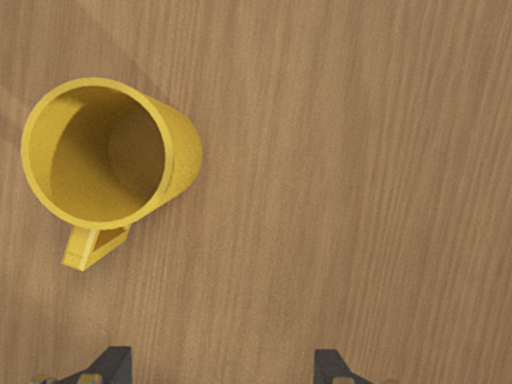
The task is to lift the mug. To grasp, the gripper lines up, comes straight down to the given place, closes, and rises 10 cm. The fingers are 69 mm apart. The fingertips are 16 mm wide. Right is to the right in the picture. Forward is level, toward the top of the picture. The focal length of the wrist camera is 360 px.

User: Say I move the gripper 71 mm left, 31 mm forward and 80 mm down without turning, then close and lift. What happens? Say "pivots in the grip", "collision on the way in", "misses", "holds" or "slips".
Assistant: holds

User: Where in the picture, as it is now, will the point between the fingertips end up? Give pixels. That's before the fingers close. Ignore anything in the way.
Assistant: (112, 236)

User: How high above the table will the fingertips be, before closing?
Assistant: 60 mm
